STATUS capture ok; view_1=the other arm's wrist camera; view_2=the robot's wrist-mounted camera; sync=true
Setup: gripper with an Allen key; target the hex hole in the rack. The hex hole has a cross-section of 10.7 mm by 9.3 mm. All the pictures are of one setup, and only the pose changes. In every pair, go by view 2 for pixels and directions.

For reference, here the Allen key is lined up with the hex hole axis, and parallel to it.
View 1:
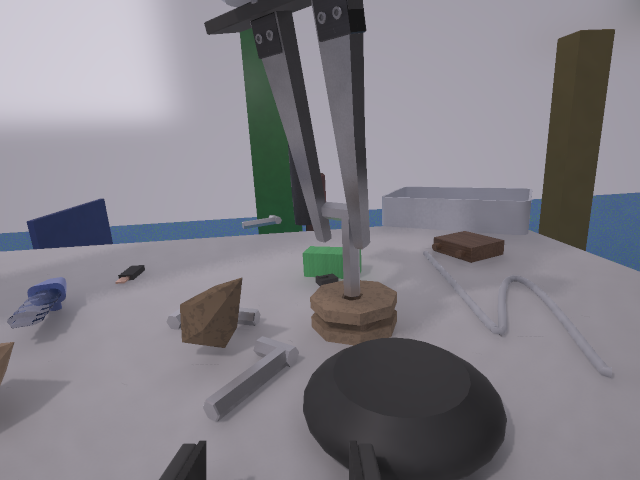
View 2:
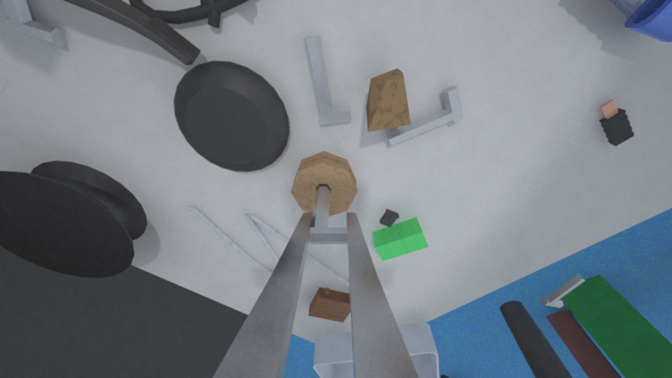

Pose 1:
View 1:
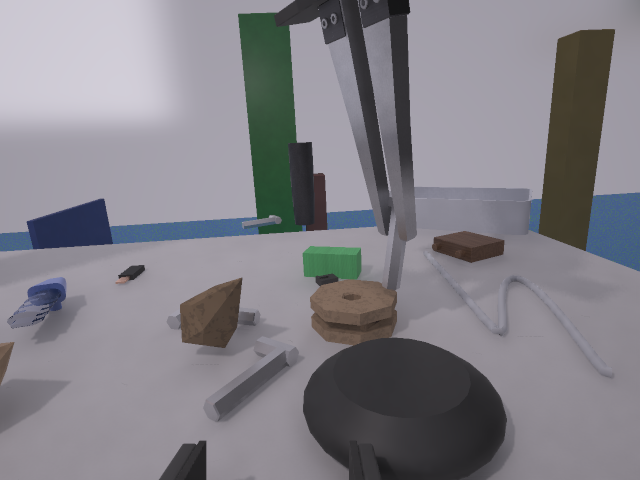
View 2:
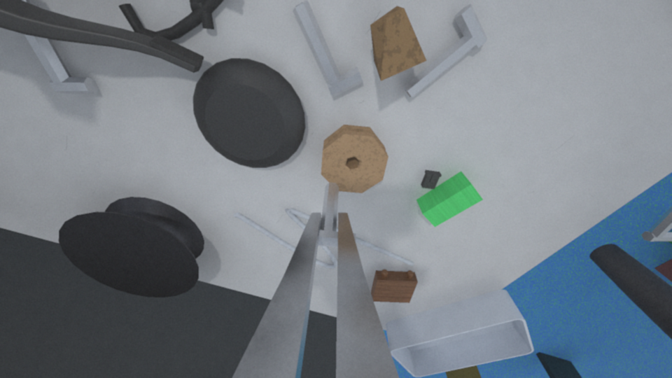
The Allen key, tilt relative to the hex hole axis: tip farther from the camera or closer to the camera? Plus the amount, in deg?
8 deg closer
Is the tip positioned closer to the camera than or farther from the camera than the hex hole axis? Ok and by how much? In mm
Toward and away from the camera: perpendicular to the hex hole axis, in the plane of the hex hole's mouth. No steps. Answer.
15 mm farther
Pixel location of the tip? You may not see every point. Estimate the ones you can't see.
[332, 186]
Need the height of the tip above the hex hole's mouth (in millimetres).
6

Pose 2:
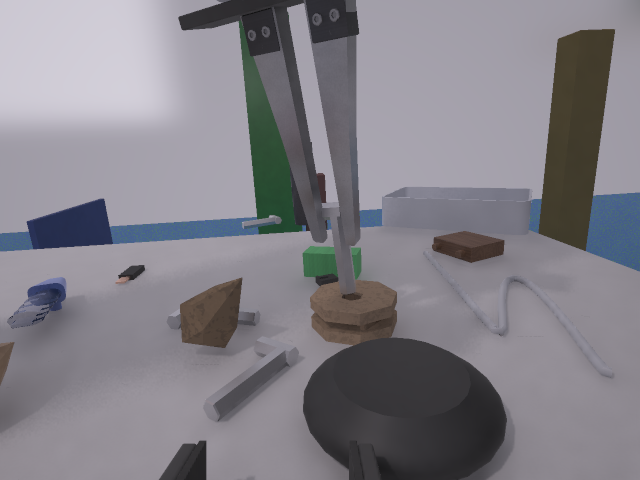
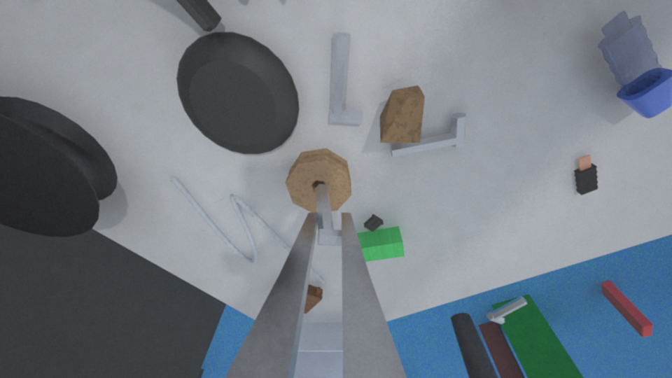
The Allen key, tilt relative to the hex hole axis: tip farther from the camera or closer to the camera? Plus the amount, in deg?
1 deg closer
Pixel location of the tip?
[321, 188]
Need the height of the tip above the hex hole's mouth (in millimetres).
2
